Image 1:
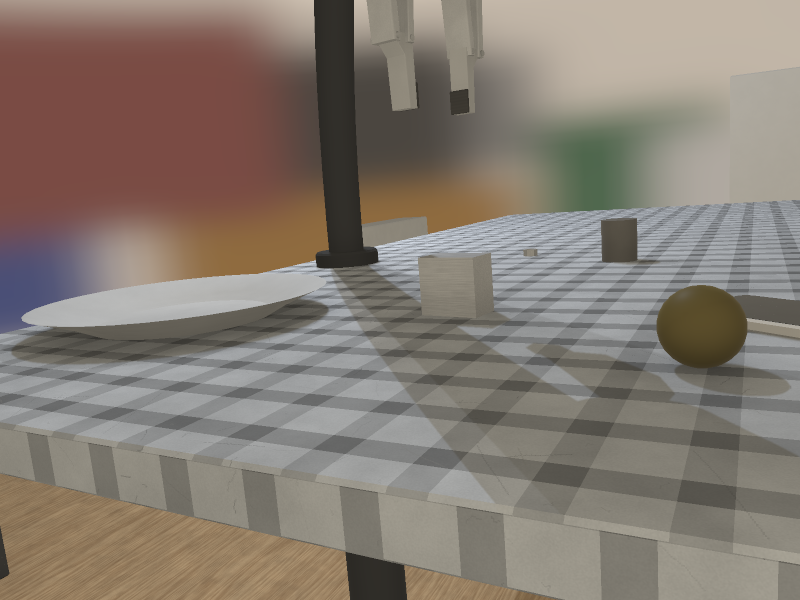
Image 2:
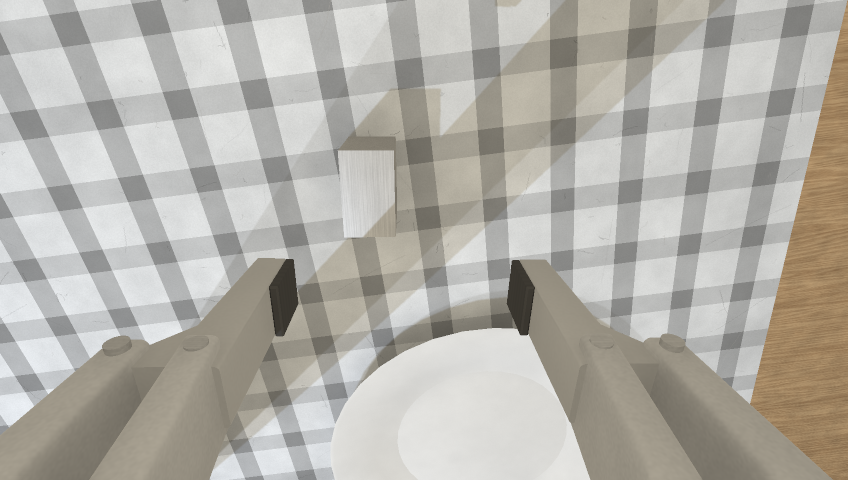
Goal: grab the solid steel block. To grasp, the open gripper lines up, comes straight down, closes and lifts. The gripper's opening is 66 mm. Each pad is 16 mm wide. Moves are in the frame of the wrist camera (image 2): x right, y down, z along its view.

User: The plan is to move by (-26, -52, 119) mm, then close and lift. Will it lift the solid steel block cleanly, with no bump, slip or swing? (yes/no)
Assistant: yes

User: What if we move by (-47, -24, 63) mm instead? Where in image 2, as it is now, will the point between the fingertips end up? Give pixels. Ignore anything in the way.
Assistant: (310, 217)

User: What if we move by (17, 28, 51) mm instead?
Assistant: (447, 335)

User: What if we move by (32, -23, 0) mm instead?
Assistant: (507, 207)

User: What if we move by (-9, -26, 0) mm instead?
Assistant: (374, 197)
